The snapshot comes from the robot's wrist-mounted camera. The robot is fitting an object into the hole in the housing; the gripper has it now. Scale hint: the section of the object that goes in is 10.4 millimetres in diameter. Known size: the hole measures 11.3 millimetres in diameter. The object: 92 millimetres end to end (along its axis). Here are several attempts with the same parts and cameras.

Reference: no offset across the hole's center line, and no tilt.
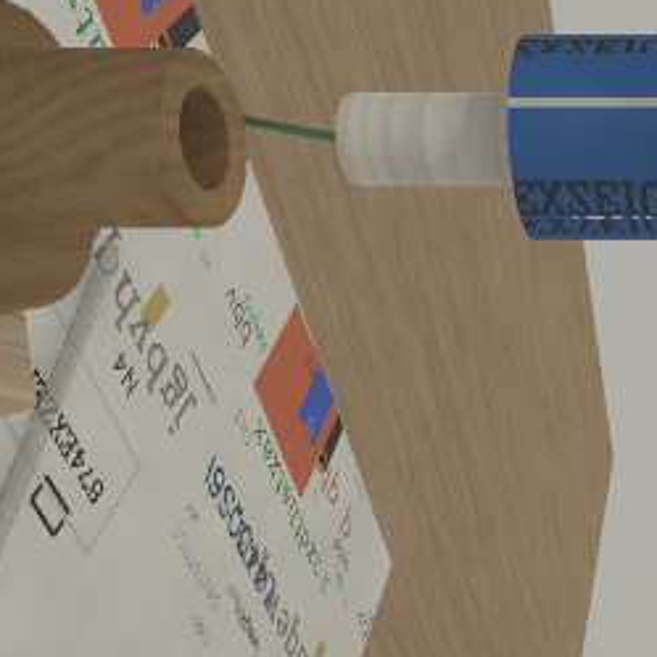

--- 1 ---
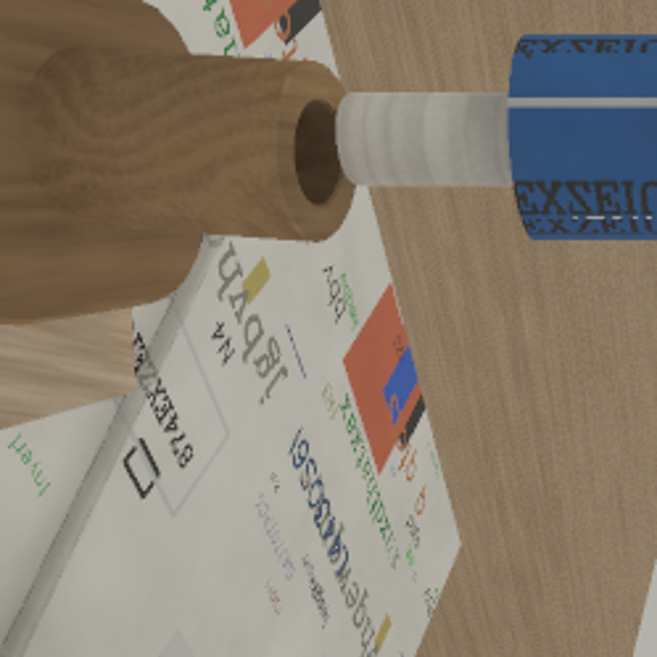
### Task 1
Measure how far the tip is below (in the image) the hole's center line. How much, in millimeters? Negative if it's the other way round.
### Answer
-1.7
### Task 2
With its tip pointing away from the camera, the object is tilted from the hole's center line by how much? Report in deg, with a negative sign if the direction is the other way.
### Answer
-4
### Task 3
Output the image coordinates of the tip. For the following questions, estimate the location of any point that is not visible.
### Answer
(353, 139)
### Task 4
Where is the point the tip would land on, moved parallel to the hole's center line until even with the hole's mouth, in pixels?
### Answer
(327, 138)

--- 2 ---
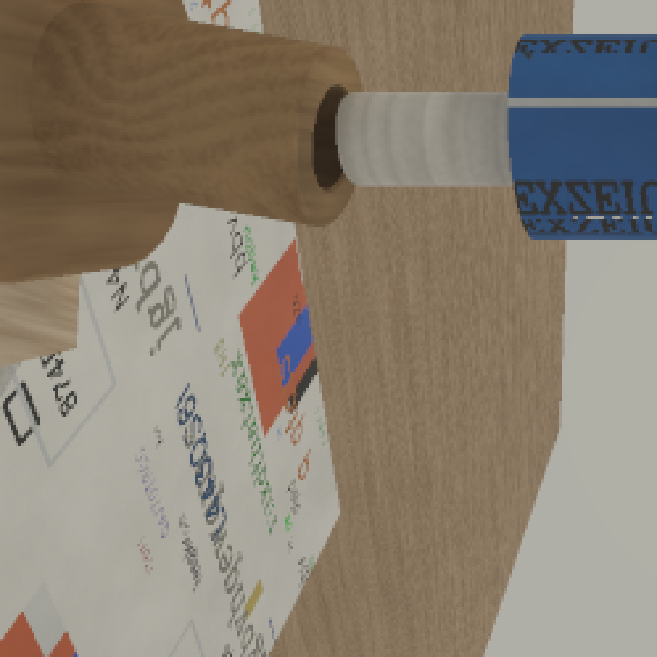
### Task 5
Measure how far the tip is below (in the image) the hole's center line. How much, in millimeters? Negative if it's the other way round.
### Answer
-0.3
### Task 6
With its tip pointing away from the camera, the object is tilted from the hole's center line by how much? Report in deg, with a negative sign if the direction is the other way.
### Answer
+1
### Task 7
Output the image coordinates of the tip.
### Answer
(353, 139)
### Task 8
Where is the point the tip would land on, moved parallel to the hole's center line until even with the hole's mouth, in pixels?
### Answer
(339, 137)

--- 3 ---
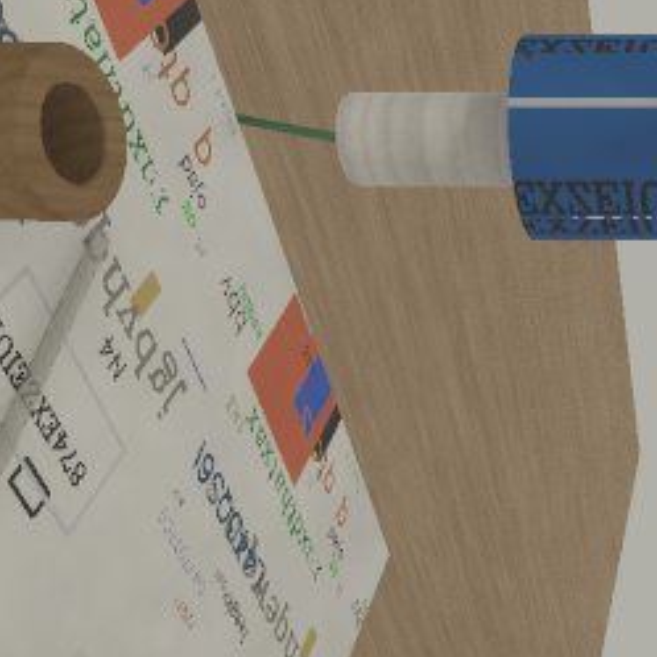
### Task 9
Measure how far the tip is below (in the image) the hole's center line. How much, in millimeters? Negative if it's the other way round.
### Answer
0.0
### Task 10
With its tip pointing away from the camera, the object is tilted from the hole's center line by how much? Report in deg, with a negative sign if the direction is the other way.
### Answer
-2
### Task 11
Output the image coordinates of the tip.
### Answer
(353, 139)
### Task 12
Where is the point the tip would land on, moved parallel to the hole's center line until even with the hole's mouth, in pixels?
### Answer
(76, 133)

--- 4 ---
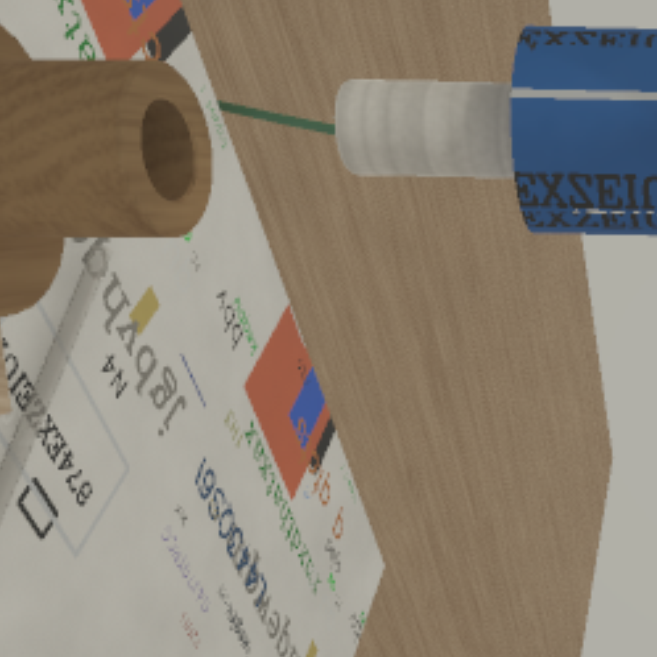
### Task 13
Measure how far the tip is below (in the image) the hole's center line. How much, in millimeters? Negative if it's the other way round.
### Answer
-2.5
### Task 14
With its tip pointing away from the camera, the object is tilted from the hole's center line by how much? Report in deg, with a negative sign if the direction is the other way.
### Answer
-1
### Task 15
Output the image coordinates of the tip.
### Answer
(350, 127)
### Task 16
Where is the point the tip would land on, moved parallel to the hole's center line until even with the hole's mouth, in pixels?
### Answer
(157, 127)

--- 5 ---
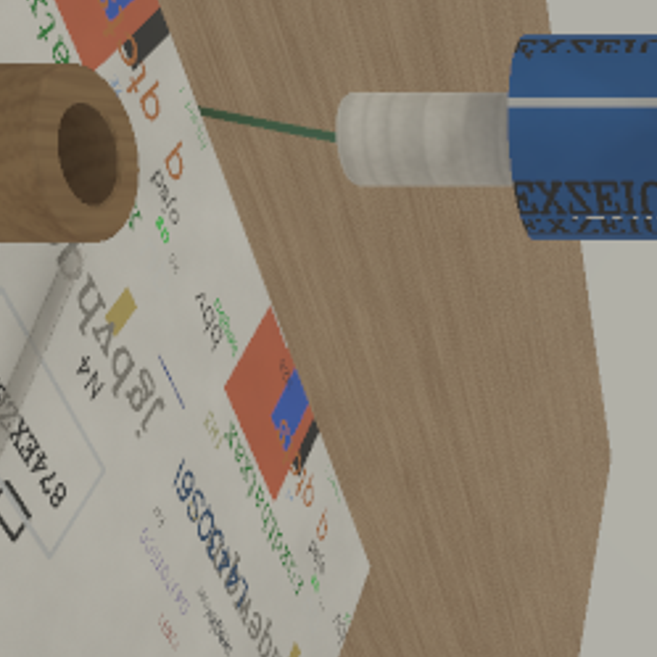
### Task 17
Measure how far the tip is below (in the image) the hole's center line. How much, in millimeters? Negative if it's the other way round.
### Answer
-1.6
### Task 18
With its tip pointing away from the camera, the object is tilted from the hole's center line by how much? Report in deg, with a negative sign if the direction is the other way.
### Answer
0
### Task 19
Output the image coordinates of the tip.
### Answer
(353, 139)
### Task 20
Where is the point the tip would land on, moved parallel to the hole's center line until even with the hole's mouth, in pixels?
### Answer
(88, 139)

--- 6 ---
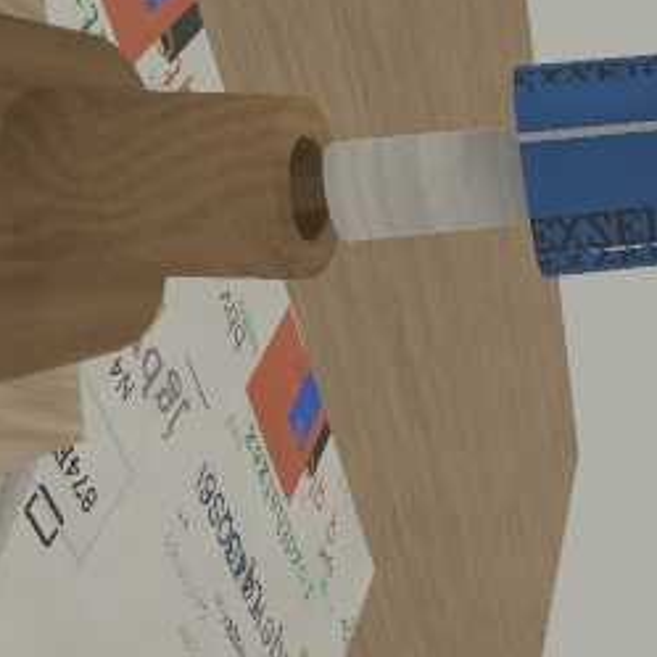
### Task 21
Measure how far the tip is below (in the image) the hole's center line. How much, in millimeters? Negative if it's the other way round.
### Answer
+0.3
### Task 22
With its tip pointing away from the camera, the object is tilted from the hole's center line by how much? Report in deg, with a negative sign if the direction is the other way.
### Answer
-7
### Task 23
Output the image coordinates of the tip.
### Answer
(336, 192)
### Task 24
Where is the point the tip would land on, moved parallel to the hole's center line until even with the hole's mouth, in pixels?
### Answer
(296, 191)

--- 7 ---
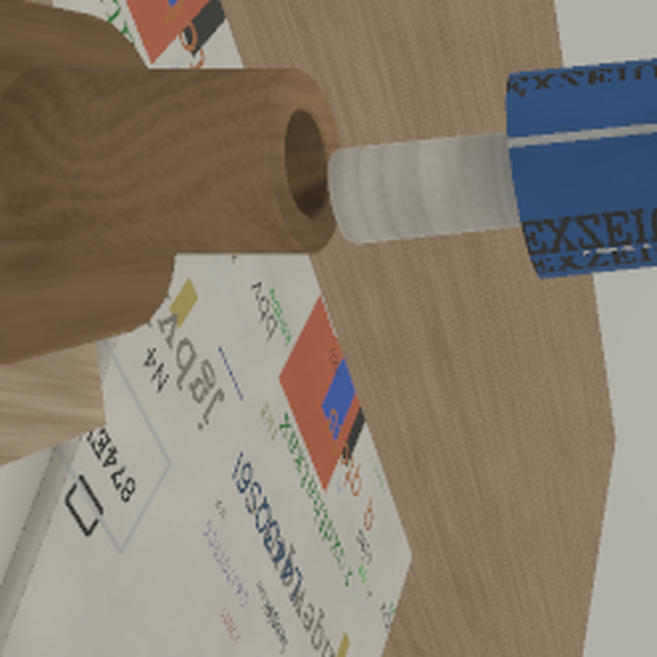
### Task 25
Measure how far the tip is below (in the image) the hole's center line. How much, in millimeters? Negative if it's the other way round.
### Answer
+3.6
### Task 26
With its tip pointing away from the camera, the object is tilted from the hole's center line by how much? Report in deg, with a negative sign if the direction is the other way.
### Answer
-4
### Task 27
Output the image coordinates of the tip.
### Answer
(344, 197)
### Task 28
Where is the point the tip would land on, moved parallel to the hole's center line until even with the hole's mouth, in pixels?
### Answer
(314, 197)
